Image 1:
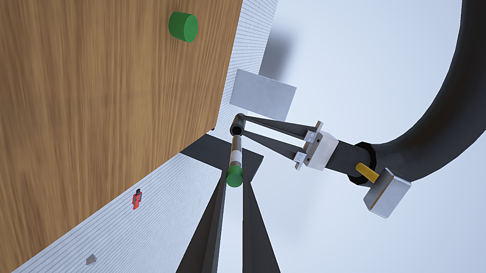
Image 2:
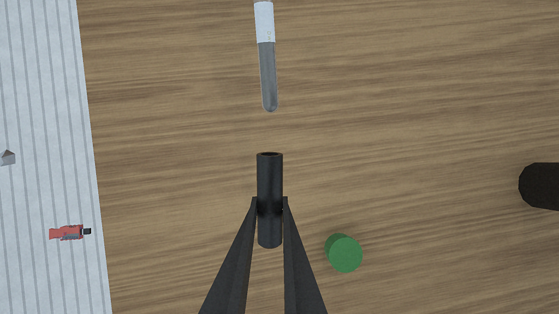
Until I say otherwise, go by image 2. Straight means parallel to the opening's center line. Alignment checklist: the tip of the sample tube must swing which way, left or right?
left
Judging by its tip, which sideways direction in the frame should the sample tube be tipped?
Left
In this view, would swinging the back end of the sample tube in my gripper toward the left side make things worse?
Yes
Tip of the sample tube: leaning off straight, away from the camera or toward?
Away
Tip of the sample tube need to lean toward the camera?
Yes
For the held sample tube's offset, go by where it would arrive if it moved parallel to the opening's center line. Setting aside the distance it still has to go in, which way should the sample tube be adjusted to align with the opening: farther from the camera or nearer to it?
Farther
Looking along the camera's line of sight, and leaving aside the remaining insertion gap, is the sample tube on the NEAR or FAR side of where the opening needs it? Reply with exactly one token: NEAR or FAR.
NEAR
